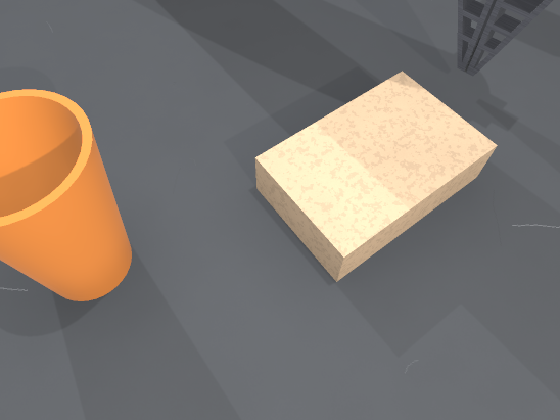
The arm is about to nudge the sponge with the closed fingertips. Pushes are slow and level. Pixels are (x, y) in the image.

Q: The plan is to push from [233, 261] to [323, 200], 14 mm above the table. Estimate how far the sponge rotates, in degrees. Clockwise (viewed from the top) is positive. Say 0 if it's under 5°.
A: 0

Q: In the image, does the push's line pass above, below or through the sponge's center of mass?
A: Through it

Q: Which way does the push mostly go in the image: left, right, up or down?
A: right
